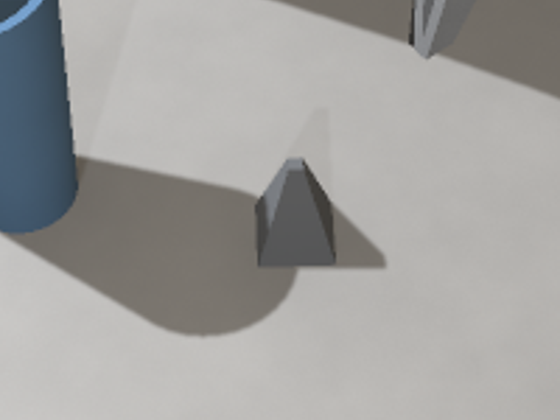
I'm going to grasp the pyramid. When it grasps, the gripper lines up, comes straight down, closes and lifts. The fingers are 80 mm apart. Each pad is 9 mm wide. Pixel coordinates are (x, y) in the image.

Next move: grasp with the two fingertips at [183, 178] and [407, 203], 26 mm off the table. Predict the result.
It's held firmly, and lifts cleanly.
